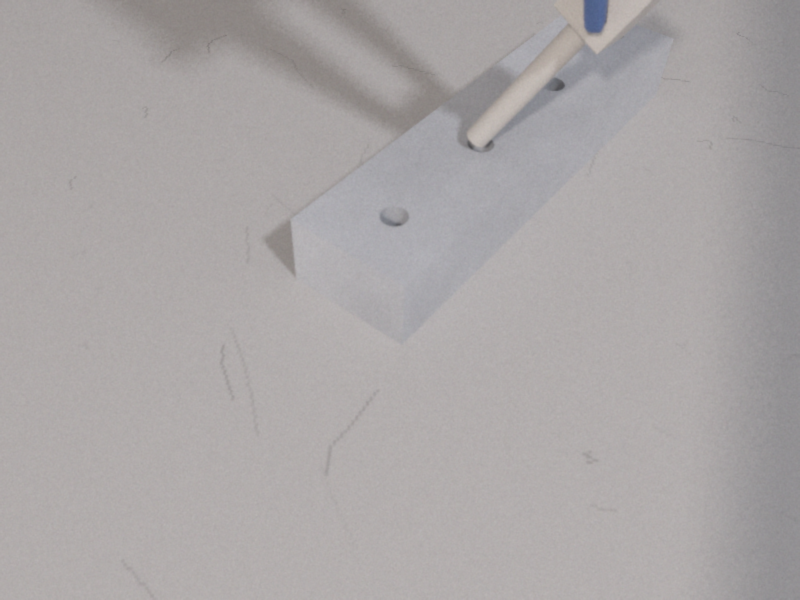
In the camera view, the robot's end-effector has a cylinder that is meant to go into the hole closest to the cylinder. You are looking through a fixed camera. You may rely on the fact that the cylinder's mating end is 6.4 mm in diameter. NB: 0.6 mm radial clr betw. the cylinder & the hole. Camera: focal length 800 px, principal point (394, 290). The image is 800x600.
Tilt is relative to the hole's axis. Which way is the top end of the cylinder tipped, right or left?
It's tipped right.

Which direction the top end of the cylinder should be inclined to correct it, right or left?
It should be inclined to the left.

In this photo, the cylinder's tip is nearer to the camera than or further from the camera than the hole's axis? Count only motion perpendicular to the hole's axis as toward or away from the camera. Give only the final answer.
nearer

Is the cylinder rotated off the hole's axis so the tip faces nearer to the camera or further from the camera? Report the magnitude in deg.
further, 5.8°

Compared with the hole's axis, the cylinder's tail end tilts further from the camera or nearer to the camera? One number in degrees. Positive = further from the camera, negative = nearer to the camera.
-5.8

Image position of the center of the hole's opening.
(480, 143)

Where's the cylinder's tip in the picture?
(475, 138)

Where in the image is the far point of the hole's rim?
(481, 135)

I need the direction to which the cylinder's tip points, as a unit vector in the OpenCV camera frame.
[-0.50, 0.46, 0.74]

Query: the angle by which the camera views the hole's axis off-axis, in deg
53.2°

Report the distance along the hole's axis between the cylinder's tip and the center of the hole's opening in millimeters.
2.7 mm

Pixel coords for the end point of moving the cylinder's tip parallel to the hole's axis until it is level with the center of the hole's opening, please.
(474, 146)
